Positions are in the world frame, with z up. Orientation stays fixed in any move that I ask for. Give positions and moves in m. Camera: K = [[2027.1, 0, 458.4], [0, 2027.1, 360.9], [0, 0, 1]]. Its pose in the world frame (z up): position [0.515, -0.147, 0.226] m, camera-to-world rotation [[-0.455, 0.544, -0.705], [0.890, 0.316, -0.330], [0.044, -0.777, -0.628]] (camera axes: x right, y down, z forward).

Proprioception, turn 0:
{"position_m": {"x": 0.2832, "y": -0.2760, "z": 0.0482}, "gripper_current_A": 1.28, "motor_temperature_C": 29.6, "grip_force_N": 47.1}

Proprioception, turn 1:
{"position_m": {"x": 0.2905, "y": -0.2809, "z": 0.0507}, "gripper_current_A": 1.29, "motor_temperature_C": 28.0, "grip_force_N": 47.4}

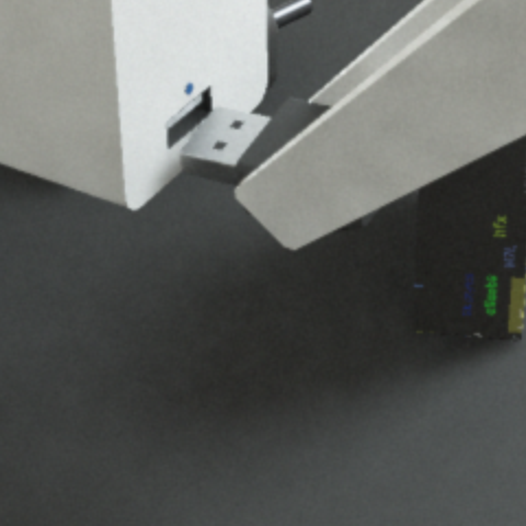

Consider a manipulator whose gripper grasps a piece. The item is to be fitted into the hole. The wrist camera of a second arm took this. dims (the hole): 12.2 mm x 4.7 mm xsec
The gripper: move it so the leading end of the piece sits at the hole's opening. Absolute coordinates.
{"x": 0.2905, "y": -0.2827, "z": 0.0541}

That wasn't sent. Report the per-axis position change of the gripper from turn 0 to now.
{"x": 0.0073, "y": -0.0049, "z": 0.0025}
